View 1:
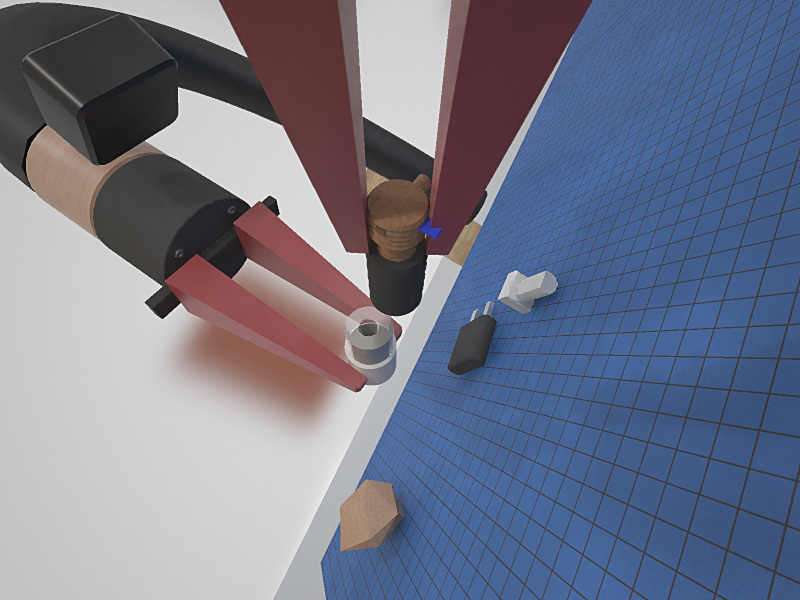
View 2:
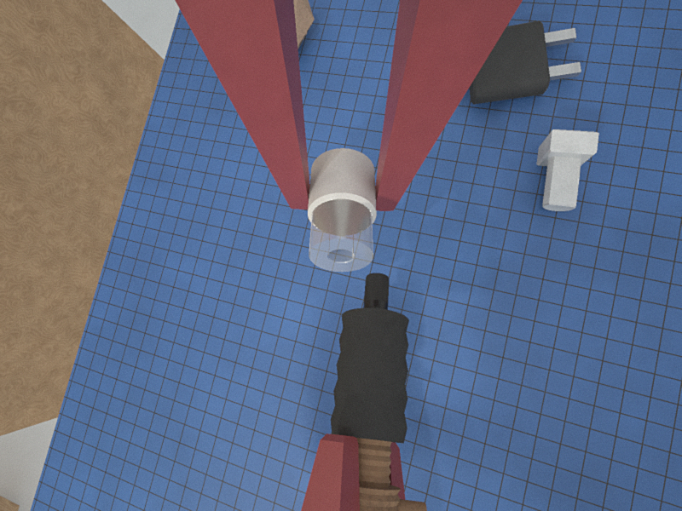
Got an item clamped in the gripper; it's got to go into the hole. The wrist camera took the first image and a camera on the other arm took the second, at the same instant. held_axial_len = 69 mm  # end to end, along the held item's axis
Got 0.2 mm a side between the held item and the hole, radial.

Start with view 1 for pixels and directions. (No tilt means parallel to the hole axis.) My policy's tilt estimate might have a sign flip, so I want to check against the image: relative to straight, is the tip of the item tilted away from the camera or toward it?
The tip is tilted away from the camera.
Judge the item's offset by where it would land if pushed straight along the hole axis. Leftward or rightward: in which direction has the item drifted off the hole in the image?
Rightward
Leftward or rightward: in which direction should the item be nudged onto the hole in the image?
Leftward
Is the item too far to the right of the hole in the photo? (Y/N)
Y
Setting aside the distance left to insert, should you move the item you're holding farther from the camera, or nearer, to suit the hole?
Nearer
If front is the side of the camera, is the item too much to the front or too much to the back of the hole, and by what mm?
Too much to the back, 6.5 mm.
